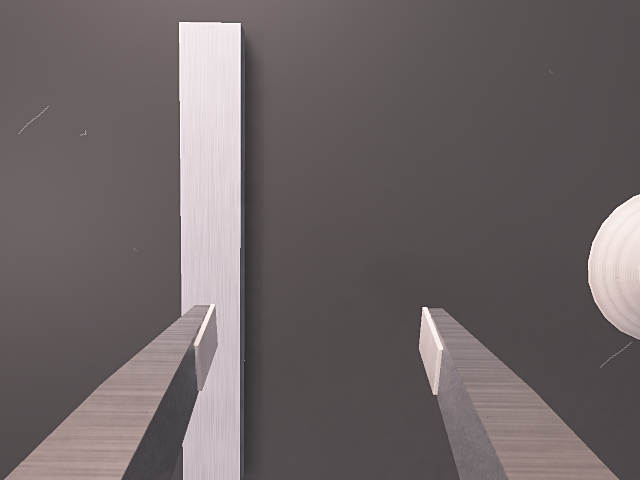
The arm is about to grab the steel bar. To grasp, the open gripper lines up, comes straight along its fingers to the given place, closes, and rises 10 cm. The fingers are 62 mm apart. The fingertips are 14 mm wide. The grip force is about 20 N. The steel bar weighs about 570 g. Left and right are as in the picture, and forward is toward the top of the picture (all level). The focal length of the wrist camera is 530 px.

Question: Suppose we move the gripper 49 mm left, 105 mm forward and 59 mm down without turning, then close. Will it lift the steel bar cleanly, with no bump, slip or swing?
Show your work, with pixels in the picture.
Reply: Open fingertips: (118, 28) and (274, 31)
Their height above the table: 29 mm
Way in: clear.
Between the pads: nothing. They close 14 mm short of it.
Answer: No
